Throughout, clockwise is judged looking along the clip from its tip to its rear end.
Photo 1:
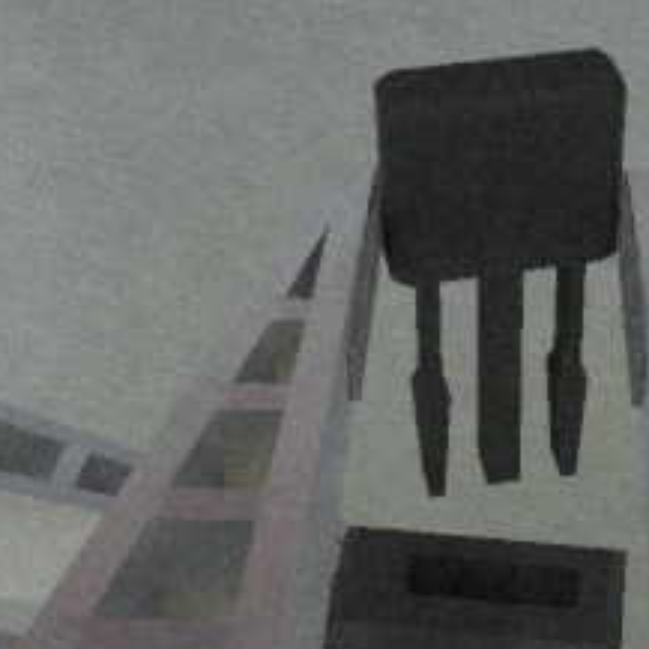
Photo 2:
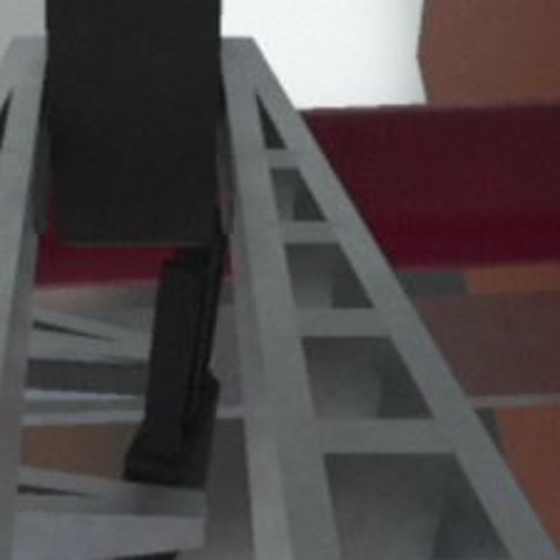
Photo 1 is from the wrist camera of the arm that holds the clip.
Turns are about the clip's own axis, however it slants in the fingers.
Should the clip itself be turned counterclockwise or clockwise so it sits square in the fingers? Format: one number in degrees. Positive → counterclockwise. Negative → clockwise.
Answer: +13.2
